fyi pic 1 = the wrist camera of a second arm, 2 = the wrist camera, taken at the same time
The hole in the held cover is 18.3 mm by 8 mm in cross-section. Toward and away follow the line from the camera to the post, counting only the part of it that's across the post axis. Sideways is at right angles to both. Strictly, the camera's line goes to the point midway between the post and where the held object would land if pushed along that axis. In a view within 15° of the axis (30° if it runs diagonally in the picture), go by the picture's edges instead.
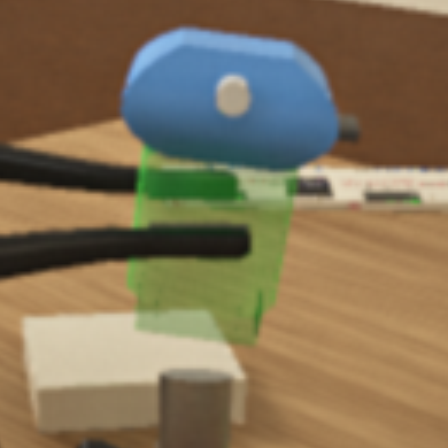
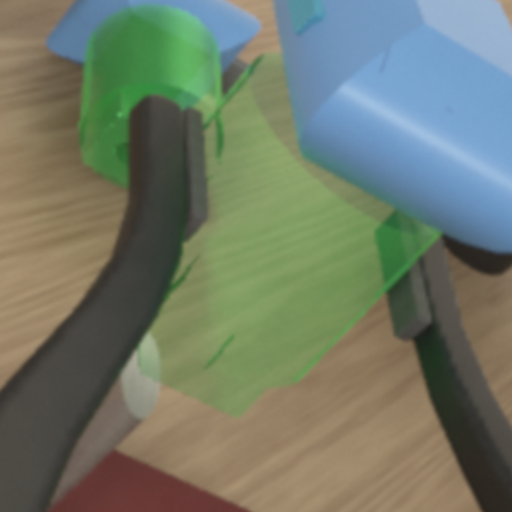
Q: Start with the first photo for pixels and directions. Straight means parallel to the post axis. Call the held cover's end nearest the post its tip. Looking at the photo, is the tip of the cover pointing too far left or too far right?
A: It's pointing too far left.

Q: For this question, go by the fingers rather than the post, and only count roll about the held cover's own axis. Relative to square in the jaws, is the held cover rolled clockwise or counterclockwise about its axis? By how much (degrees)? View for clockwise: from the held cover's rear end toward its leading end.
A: 3° clockwise

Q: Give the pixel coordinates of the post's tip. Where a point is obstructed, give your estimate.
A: [196, 374]

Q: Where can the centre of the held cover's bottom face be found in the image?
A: [195, 325]

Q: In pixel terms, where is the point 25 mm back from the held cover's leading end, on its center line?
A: [212, 214]

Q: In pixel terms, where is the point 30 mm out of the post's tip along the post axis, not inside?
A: [201, 245]

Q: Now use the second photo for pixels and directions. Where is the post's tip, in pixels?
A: [141, 372]

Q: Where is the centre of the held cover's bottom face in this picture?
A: [186, 329]

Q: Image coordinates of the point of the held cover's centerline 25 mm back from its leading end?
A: [292, 208]

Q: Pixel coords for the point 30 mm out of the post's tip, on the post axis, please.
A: [263, 249]

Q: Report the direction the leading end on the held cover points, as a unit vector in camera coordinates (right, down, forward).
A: [-0.54, 0.68, 0.49]

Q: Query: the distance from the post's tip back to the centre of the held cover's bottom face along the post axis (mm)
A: 12

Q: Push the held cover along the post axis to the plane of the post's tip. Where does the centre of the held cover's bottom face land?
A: [140, 375]

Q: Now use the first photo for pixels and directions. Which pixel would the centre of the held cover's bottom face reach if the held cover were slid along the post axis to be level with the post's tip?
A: [194, 374]

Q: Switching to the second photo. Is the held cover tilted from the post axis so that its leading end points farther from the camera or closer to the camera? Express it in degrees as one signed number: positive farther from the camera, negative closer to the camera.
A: -5

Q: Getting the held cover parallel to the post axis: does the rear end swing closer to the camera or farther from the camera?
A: Closer

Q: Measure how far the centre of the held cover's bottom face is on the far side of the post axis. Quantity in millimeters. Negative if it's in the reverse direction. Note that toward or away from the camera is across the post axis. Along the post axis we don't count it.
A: 0
